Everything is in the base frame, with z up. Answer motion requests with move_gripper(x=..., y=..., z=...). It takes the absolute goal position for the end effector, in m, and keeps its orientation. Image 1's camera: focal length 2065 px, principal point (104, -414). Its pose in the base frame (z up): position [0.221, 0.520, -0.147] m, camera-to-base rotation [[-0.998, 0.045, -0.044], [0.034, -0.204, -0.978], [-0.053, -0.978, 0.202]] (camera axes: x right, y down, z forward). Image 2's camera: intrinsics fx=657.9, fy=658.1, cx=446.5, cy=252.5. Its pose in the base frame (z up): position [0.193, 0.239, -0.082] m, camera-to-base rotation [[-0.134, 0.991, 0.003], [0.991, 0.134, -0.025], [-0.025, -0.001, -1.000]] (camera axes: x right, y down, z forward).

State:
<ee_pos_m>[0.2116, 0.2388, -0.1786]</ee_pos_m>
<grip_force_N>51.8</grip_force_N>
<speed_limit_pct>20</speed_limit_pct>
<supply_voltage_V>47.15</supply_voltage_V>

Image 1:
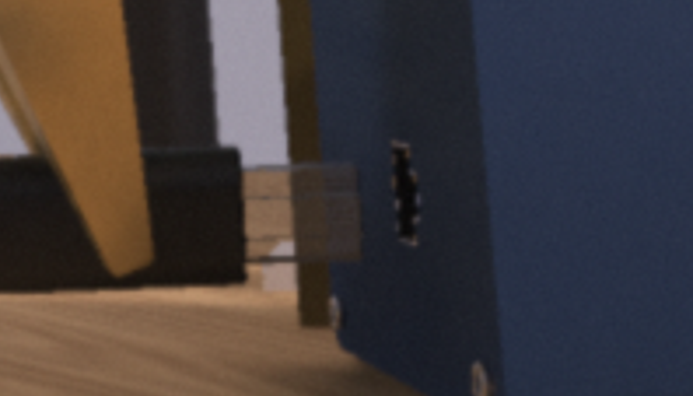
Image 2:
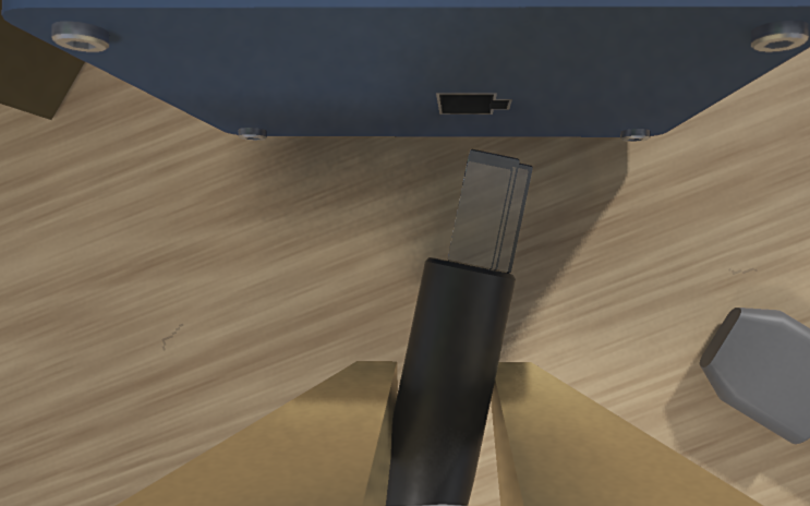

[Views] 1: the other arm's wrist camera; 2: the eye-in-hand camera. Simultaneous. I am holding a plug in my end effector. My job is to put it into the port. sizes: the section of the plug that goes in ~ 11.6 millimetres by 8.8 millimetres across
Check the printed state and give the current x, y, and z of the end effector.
[0.2116, 0.2388, -0.1786]
